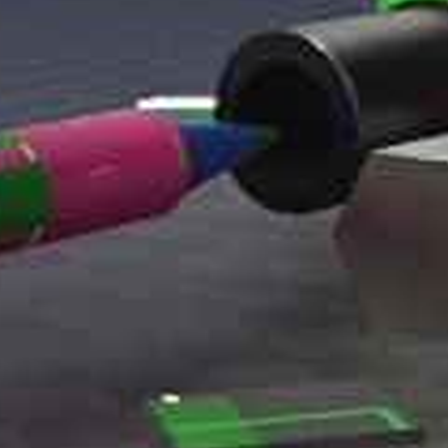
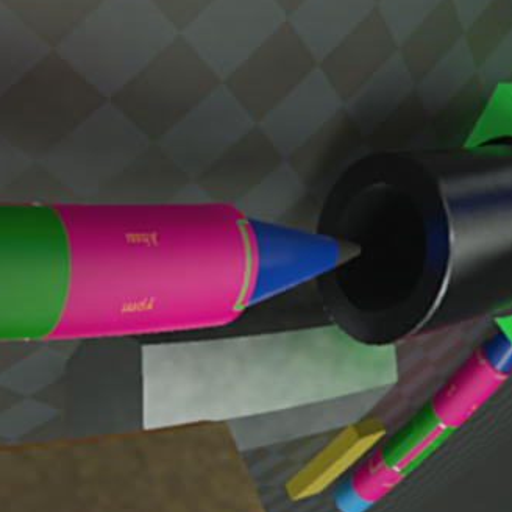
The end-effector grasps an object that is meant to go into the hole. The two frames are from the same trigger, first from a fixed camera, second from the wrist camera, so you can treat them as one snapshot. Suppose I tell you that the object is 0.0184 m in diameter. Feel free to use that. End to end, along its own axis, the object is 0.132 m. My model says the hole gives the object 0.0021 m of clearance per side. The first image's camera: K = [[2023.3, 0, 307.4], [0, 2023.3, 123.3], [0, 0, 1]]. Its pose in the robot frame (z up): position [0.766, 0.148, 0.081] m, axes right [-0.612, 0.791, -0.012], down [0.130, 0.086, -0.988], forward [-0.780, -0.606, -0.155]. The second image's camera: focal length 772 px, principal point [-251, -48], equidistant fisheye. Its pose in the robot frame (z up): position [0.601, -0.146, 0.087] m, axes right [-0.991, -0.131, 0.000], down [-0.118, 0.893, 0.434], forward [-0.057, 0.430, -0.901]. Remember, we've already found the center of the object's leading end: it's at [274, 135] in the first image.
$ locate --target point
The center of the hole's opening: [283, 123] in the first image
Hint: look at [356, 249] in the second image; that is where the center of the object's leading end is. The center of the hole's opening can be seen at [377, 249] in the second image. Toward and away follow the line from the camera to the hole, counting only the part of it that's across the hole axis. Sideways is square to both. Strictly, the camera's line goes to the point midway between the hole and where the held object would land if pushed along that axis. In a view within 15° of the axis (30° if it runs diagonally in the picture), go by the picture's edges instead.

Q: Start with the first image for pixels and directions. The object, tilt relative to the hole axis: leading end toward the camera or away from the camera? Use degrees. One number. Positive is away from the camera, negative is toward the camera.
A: -0.3
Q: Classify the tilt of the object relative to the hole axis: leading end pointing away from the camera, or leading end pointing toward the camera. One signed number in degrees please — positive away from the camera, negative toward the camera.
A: -0.3
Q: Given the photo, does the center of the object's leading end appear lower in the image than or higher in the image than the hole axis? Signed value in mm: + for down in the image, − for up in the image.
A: 1.7
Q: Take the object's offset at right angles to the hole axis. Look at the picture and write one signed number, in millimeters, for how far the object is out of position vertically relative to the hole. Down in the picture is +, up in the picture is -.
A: +1.7 mm
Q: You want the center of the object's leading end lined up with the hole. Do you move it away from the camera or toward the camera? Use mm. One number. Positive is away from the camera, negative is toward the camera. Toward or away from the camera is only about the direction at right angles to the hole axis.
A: 0.6
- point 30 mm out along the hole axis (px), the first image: [172, 146]
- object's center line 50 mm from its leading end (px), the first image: [76, 177]
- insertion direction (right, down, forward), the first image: [0.61, -0.13, 0.78]
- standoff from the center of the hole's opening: 3.9 mm
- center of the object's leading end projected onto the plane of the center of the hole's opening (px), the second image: [370, 247]
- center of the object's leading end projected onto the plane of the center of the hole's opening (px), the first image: [288, 132]
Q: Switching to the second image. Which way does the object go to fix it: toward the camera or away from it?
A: Toward the camera, 1.8 mm.
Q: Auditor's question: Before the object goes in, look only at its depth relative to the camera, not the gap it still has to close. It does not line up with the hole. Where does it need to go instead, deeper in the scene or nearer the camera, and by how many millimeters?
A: Nearer the camera, 1.8 mm
